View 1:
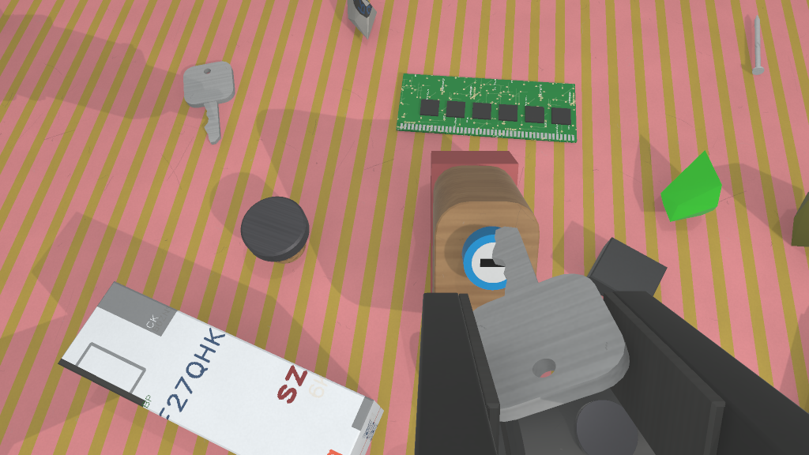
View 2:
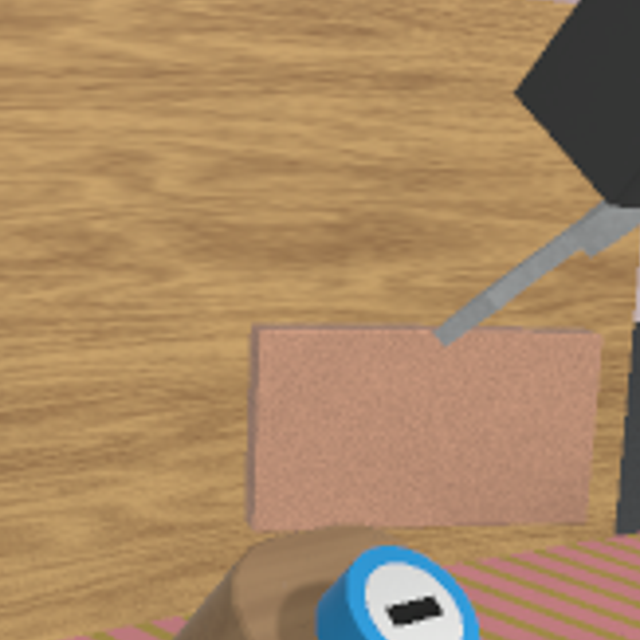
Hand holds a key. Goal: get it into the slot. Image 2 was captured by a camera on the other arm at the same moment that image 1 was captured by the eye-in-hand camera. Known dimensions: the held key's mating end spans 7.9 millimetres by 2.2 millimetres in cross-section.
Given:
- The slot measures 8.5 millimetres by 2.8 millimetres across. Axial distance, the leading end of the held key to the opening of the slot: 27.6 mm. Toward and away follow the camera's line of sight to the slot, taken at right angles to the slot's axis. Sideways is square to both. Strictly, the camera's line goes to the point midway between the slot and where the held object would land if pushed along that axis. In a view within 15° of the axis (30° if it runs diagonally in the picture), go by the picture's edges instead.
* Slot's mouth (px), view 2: x=414, y=611
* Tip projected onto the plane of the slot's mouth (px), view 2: x=320, y=476
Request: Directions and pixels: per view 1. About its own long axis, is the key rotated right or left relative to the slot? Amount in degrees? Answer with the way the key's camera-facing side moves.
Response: 26° left
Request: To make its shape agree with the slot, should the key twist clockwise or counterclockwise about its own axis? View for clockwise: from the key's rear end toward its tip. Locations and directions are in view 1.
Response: Clockwise
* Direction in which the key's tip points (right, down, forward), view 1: [0.00, -0.49, 0.87]
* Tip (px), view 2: x=443, y=335
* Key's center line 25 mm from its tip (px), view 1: x=520, y=291
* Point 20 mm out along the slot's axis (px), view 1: x=502, y=291
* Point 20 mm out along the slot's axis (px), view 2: x=509, y=518
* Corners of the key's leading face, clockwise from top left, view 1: x=495, y=230, x=504, y=226, x=507, y=233, x=498, y=236
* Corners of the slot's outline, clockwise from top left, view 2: x=383, y=608, x=433, y=595, x=444, y=614, x=395, y=627
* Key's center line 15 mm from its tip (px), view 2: x=533, y=268
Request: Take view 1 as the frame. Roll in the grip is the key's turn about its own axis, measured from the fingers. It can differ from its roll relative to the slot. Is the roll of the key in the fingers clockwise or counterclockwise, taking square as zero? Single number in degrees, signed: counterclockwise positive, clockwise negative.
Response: +26
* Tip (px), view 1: x=501, y=231
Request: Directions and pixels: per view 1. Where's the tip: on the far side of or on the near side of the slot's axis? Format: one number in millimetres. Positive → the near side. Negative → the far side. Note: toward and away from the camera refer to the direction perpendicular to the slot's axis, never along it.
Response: +20.1
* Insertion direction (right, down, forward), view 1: [0.03, -0.34, 0.94]
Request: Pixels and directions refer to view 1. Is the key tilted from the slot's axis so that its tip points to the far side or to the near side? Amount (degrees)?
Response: 9° to the near side
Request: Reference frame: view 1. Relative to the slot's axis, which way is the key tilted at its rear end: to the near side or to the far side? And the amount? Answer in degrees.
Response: 9° to the far side
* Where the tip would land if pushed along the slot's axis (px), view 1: x=489, y=199
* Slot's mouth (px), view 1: x=493, y=262
